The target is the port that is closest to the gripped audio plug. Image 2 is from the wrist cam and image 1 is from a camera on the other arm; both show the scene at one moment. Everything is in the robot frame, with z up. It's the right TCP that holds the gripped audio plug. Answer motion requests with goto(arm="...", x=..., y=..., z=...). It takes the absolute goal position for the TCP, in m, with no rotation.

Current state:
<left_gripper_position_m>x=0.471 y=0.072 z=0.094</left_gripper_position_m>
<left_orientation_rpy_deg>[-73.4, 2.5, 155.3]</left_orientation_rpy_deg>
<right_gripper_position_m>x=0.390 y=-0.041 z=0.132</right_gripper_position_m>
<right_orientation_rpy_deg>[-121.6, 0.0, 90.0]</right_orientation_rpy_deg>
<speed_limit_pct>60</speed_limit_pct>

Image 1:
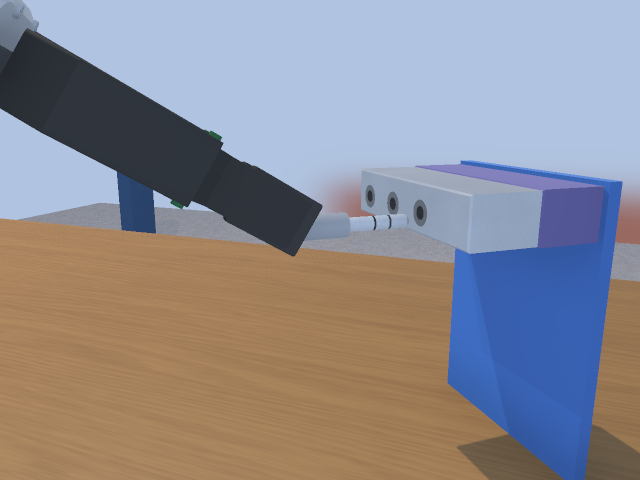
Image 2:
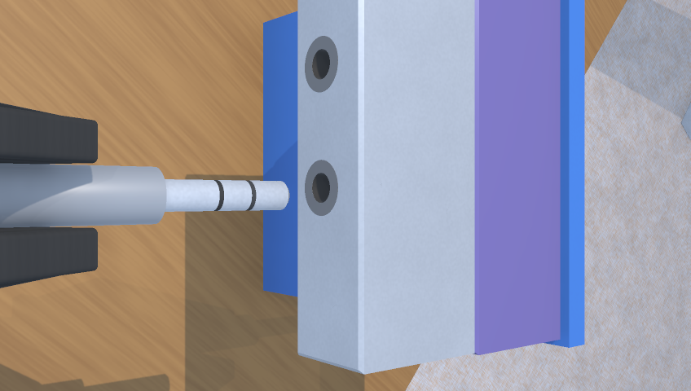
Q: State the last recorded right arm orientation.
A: [-121.6, 0.0, 90.0]
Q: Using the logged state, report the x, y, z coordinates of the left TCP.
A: x=0.471 y=0.072 z=0.094
